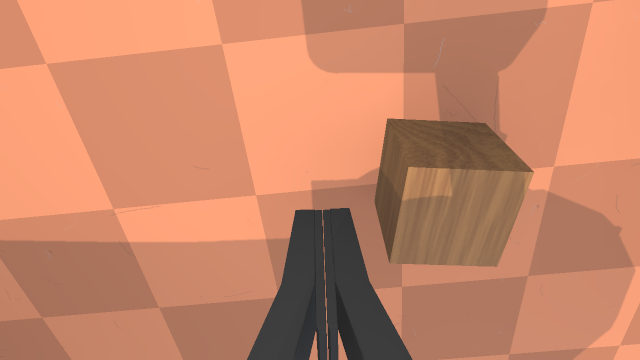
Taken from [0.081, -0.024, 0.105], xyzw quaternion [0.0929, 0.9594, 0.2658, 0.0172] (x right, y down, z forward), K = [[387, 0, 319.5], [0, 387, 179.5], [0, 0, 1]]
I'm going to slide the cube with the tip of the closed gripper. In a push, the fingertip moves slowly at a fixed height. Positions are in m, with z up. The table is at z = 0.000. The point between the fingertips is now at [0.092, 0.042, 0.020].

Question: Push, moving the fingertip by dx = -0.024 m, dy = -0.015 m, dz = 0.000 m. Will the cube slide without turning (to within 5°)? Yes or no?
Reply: No

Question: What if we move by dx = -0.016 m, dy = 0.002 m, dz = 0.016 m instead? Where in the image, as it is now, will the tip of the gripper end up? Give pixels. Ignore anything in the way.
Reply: [391, 263]

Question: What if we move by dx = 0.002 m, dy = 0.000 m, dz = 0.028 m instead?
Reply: [316, 309]
